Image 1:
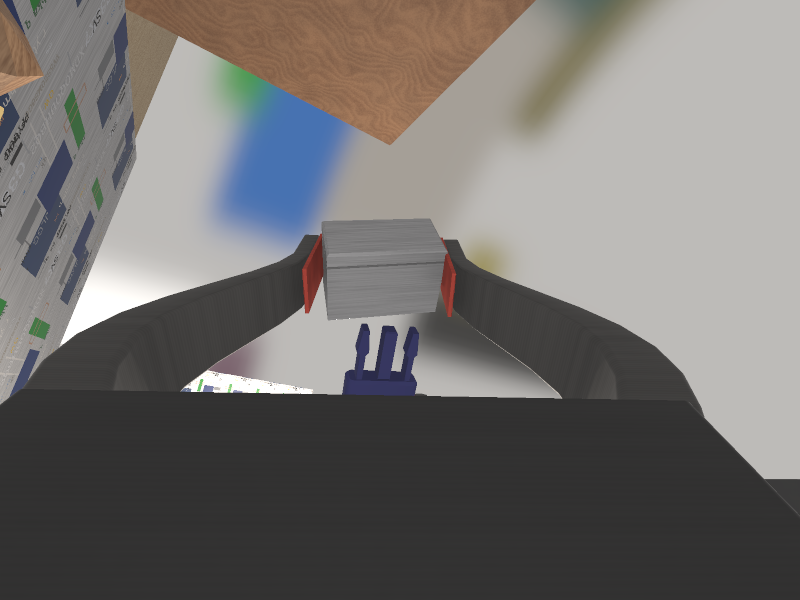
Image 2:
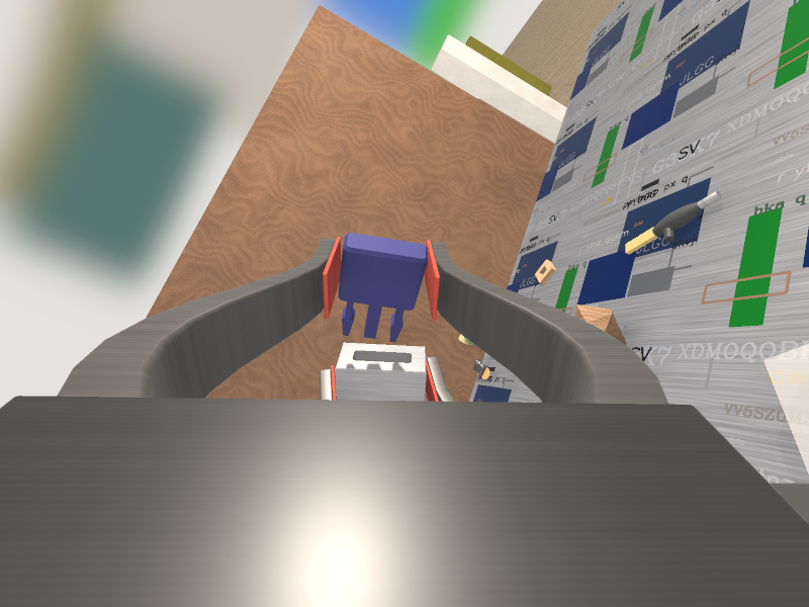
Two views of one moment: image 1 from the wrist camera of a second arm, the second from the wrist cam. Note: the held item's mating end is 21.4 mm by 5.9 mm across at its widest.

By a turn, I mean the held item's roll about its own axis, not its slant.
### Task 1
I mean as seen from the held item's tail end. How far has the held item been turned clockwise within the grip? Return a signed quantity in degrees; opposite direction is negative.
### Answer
2

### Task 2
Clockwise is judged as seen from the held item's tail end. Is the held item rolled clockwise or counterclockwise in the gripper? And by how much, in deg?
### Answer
Clockwise, 2°

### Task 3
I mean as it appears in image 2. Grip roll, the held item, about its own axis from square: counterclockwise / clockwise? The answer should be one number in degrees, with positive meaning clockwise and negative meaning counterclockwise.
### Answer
2
